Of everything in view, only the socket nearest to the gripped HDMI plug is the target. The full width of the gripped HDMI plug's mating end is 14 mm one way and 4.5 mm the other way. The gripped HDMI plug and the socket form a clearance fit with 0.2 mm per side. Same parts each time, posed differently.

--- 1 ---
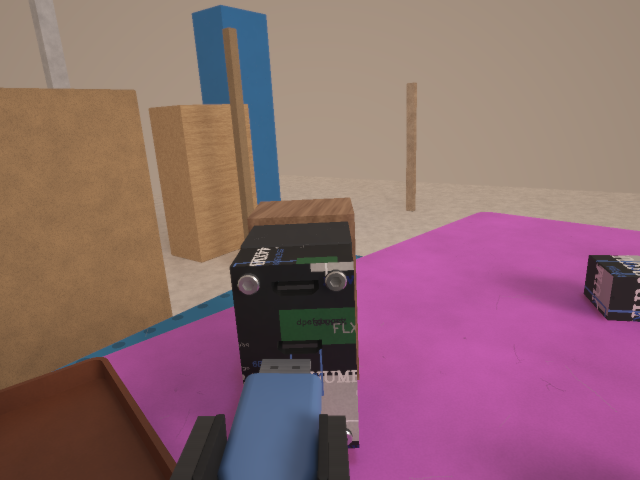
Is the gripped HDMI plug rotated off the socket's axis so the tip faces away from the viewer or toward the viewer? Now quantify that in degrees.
Toward, 3.2°

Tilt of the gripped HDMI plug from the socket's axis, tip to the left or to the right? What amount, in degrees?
0.0°
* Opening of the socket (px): (299,347)

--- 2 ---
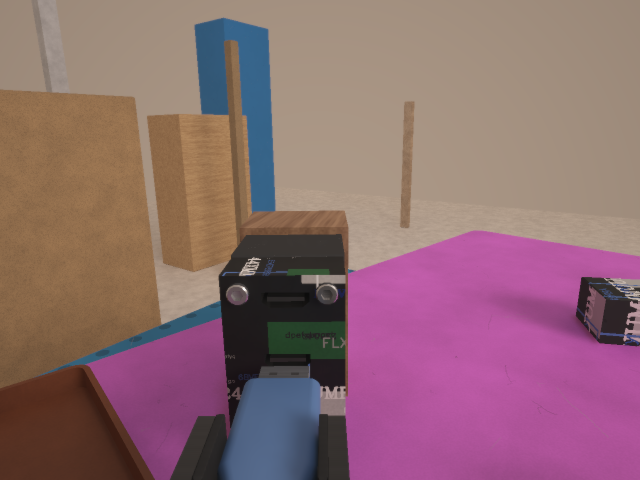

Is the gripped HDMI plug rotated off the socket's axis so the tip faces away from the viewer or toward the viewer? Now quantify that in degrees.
0.0°

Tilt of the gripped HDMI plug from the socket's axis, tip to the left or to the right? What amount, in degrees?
0.0°
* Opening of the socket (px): (287,361)

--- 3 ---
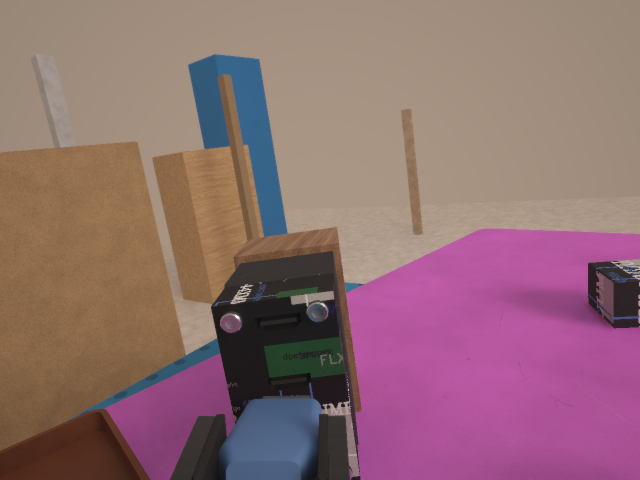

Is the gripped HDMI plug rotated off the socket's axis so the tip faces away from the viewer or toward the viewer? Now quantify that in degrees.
Away, 16.1°

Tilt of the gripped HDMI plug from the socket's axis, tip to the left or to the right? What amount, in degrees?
Right, 2.9°
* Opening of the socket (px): (288,382)

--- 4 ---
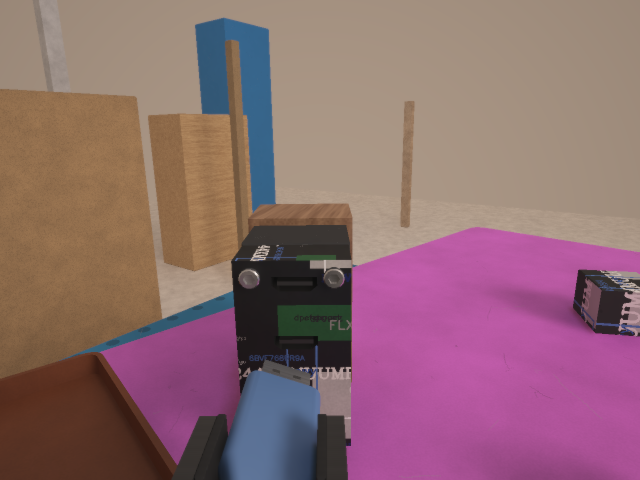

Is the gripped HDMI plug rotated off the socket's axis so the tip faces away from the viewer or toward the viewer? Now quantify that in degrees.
0.0°

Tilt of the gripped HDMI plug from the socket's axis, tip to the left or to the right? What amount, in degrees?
0.0°
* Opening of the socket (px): (296,342)
